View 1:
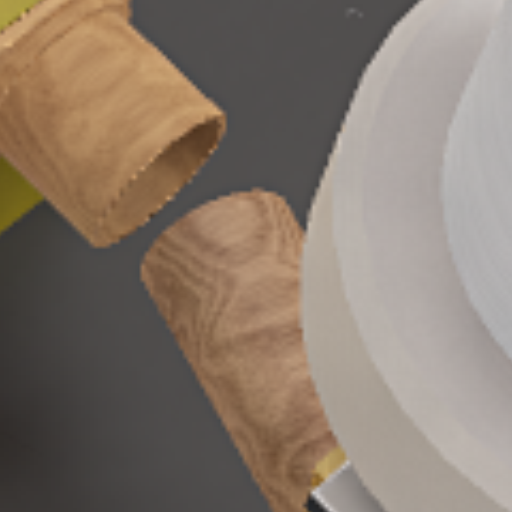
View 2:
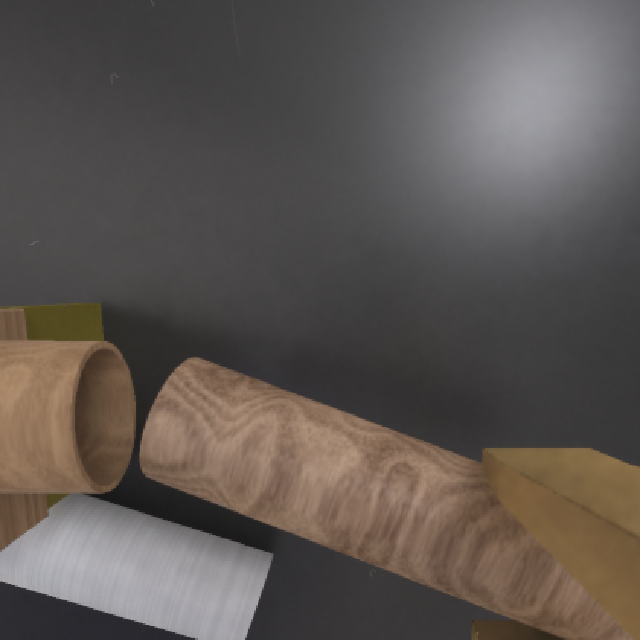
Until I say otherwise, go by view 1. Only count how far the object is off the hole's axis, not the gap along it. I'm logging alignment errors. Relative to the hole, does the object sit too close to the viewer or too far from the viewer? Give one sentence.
It sits too far from the viewer.

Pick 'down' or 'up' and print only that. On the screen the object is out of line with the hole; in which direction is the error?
down

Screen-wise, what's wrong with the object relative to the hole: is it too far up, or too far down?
It's too far down on the screen.

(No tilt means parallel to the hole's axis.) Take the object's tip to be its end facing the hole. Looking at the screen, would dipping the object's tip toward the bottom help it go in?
Yes

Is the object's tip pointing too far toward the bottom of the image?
No

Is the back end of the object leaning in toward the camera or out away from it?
toward
